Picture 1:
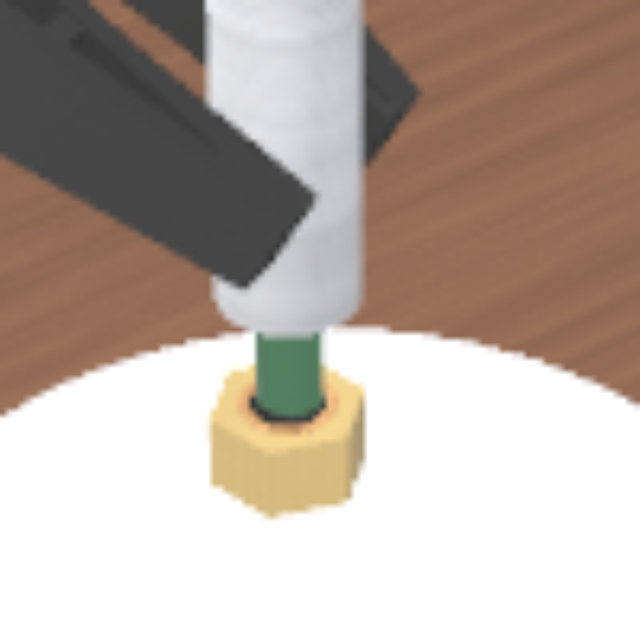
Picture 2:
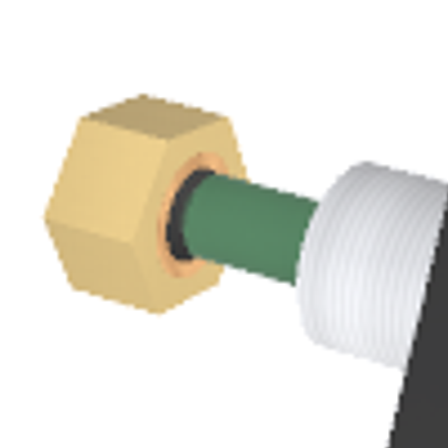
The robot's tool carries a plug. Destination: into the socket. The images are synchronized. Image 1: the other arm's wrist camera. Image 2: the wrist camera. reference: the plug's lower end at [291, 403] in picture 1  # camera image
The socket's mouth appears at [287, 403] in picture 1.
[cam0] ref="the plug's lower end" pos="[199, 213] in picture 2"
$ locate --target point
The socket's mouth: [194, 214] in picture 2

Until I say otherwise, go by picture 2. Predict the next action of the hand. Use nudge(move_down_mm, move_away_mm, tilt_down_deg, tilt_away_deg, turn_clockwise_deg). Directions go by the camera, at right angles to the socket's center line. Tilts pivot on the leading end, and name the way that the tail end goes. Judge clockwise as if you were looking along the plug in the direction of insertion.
nudge(0.2, -0.2, 0, 0, 0)
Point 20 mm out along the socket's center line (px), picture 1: [283, 201]
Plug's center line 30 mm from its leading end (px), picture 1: [285, 93]
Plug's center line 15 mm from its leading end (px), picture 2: [404, 270]
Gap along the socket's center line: 0.2 mm
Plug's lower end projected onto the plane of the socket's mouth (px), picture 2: [197, 212]
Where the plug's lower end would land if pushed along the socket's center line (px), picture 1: [291, 404]
